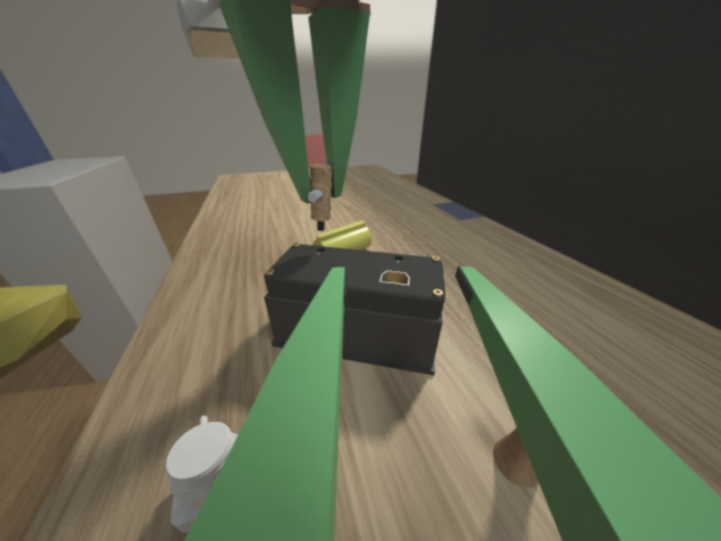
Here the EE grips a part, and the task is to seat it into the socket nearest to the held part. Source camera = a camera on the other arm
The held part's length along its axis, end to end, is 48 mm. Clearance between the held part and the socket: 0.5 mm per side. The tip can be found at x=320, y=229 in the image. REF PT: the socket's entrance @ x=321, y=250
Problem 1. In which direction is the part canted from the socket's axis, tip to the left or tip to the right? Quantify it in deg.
Left, 5 deg

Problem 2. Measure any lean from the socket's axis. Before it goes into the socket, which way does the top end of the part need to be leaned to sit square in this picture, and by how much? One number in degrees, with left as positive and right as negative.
5°

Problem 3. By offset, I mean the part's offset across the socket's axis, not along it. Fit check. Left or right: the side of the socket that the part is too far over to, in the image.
Right

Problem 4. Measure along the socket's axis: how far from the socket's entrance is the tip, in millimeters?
18 mm

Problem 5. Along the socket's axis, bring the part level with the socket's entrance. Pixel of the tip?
x=322, y=249

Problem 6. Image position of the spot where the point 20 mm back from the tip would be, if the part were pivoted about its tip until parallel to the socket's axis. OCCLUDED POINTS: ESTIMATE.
x=318, y=205
